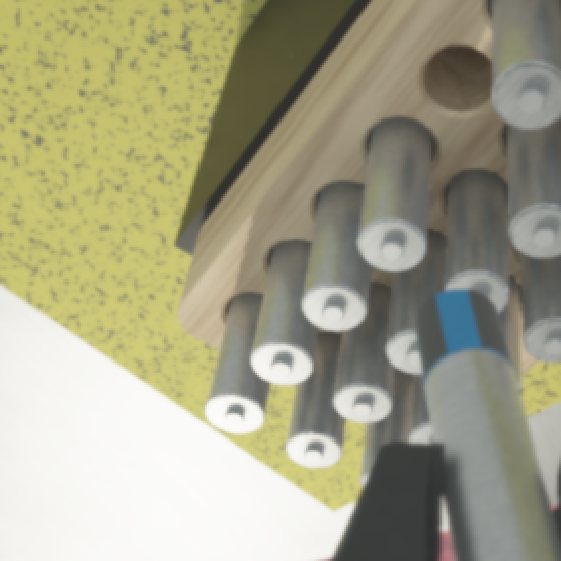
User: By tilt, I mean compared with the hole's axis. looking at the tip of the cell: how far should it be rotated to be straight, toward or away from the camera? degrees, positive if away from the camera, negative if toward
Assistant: -7.0°
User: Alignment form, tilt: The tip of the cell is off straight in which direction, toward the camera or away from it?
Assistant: The tip is off straight by 7.0° away from the camera.
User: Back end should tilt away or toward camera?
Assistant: away
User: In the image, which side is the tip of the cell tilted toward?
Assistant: Left
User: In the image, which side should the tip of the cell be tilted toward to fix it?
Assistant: Right
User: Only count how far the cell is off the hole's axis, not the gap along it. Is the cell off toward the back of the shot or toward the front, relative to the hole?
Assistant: Toward the front
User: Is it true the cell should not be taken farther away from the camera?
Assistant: No
